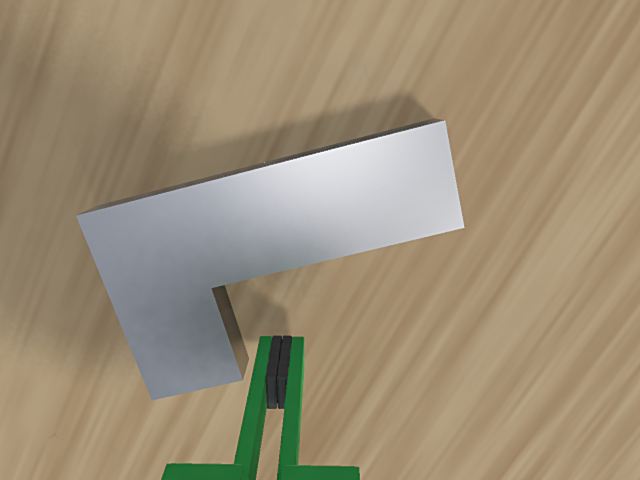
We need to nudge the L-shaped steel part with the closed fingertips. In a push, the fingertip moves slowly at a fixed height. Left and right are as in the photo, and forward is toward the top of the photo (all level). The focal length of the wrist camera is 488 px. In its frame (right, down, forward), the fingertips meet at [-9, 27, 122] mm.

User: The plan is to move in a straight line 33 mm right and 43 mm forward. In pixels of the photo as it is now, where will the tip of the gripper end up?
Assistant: [425, 177]

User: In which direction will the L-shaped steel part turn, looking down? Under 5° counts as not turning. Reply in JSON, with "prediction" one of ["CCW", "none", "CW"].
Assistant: {"prediction": "CCW"}
